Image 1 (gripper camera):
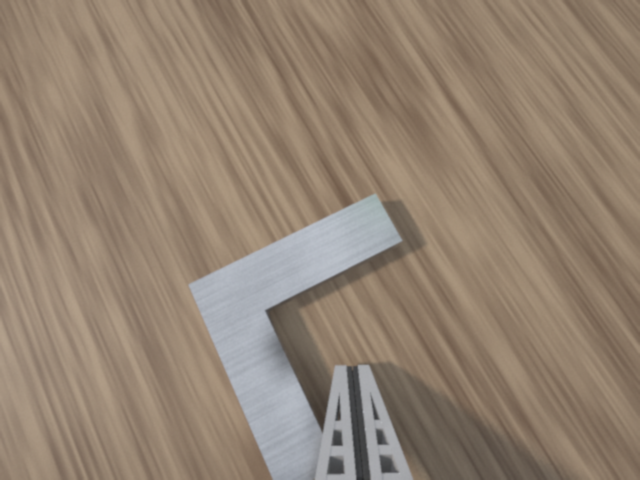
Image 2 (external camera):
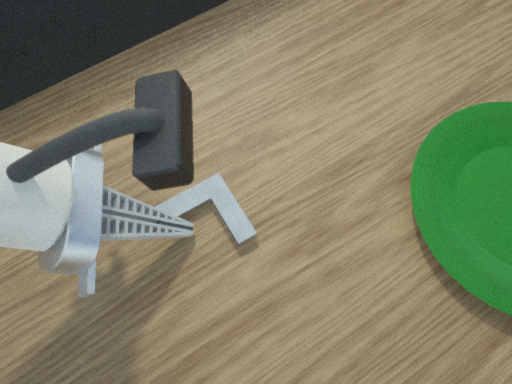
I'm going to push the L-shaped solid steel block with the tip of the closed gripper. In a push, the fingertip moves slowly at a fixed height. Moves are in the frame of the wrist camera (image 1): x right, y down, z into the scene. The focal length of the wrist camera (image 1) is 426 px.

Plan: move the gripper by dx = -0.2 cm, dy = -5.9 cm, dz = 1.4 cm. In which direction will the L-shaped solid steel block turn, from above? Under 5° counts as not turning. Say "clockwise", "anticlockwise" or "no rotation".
anticlockwise
